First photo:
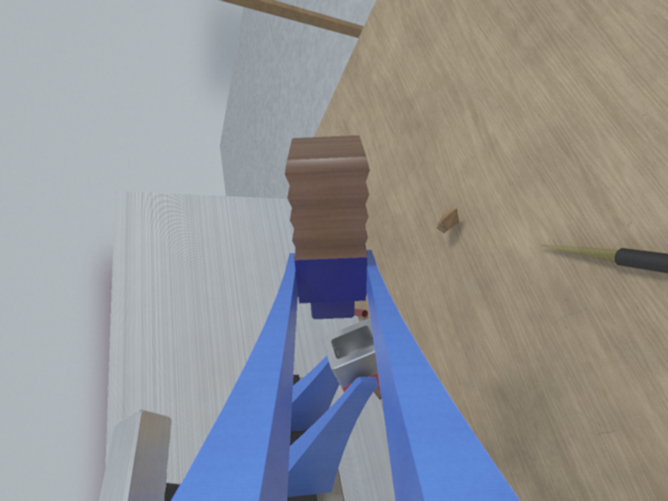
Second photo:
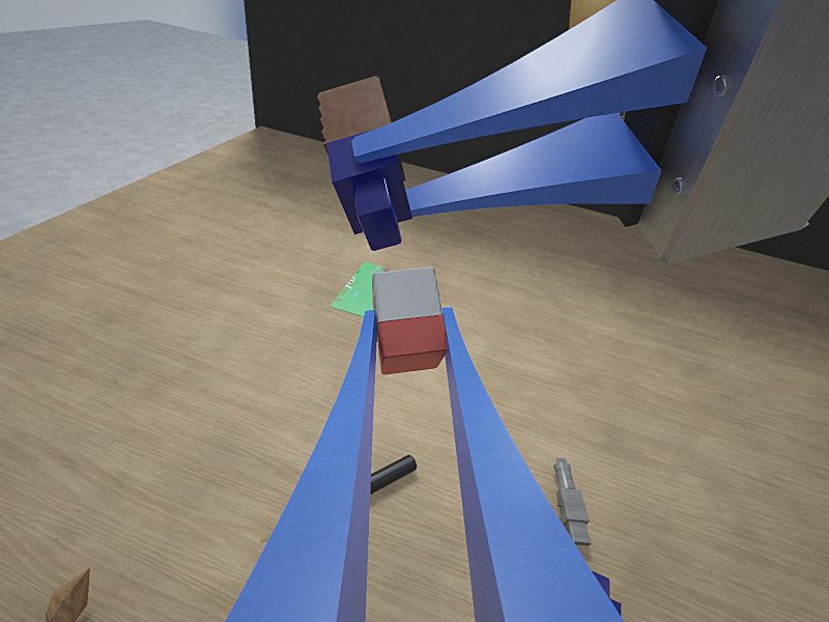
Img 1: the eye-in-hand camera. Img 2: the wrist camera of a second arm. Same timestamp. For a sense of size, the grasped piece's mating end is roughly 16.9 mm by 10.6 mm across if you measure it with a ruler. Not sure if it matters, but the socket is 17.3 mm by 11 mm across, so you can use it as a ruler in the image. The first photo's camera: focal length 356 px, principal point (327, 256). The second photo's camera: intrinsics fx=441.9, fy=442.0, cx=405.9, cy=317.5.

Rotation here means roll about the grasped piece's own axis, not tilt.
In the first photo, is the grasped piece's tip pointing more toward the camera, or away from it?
Away
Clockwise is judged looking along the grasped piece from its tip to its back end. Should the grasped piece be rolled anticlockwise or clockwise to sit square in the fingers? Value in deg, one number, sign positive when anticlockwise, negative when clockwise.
0.0
